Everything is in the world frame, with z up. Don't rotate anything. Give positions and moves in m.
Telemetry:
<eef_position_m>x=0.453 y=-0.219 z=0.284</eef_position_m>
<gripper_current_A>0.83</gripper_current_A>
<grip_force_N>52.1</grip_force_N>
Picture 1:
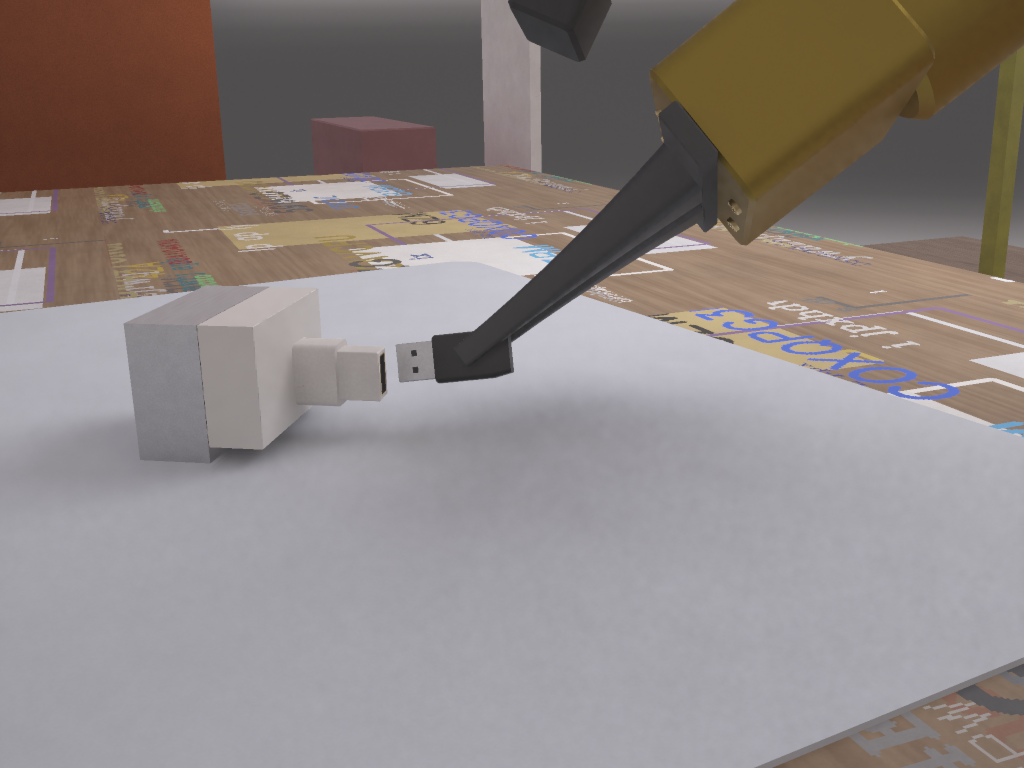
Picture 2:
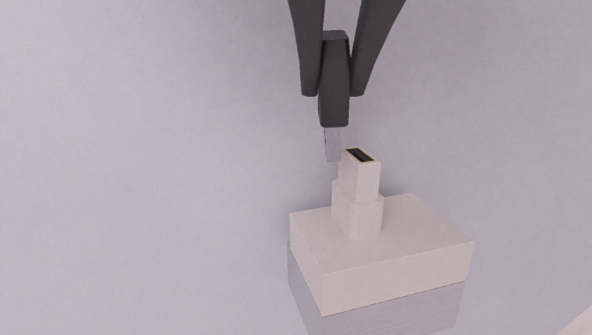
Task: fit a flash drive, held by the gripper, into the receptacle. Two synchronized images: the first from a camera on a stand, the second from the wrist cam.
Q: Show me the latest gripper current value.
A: 0.83 A
